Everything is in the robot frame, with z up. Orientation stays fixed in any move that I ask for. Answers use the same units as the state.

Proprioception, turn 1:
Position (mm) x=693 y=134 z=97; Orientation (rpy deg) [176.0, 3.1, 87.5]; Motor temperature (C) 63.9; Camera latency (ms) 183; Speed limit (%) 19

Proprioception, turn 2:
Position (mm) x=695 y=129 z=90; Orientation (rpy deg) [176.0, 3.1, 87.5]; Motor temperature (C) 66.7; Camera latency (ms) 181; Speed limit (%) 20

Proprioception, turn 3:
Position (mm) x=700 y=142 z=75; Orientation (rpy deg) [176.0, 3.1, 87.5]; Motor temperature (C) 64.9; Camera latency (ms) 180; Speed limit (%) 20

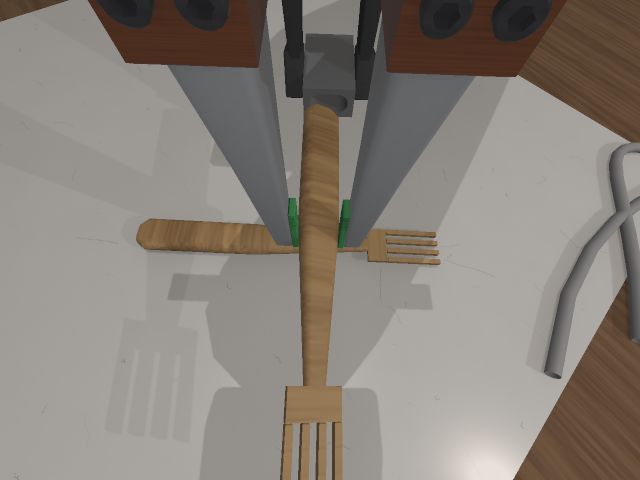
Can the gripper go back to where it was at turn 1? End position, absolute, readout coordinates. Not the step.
x=693 y=134 z=97
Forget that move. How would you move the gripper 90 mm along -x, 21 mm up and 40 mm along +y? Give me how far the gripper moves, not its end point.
x=-90 y=40 z=21
